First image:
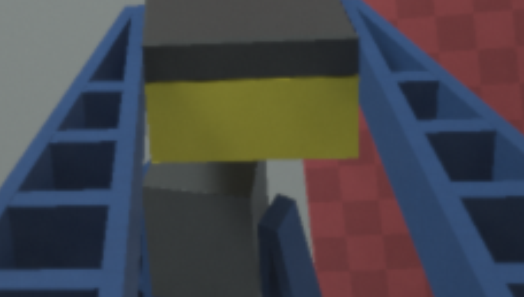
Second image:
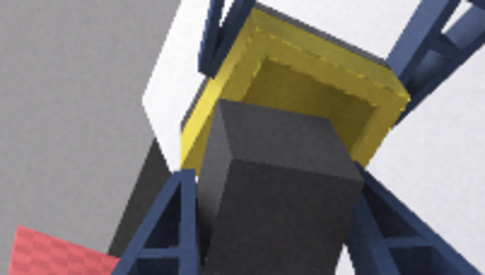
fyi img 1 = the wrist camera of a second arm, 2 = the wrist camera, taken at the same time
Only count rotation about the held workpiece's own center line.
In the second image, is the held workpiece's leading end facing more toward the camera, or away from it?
away
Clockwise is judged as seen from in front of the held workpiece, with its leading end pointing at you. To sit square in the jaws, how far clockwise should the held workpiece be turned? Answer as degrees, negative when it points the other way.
16
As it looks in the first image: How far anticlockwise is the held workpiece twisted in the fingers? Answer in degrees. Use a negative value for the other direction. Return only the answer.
16
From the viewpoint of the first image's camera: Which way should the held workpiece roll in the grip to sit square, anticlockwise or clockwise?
clockwise
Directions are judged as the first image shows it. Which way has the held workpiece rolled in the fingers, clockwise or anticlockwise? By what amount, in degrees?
16° anticlockwise
